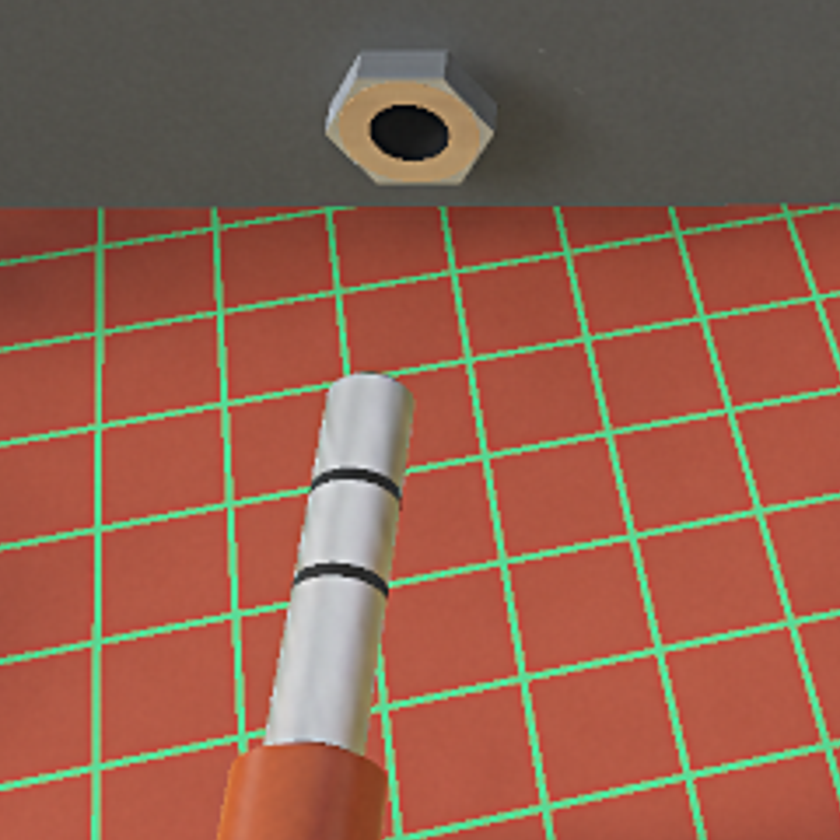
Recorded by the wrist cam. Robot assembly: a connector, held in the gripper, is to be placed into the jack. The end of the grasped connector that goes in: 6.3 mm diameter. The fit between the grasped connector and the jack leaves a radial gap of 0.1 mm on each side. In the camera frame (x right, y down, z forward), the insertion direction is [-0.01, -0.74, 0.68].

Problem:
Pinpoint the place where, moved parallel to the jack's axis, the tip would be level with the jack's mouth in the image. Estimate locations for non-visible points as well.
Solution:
[411, 155]
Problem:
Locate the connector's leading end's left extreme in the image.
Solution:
[342, 385]
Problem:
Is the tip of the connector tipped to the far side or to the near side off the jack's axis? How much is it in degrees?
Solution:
near side, 1°
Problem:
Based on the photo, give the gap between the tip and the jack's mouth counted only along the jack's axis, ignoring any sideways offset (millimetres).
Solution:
24 mm
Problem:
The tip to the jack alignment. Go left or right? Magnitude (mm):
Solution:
0 mm
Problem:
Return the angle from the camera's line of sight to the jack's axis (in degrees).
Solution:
45°
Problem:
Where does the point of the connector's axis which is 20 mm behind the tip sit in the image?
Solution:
[333, 633]
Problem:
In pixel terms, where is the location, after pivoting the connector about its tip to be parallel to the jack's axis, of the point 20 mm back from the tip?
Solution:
[333, 630]
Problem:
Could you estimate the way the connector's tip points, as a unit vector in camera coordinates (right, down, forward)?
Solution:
[0.00, -0.75, 0.66]
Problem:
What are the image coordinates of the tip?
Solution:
[372, 389]
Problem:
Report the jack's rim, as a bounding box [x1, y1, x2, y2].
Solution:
[368, 104, 449, 161]
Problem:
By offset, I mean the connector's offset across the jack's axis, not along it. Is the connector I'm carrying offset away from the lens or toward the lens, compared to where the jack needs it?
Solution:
It's offset away from the lens.
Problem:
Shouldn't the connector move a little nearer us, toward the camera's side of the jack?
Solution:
Yes
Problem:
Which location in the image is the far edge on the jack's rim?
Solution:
[404, 160]
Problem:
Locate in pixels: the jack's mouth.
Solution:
[409, 133]
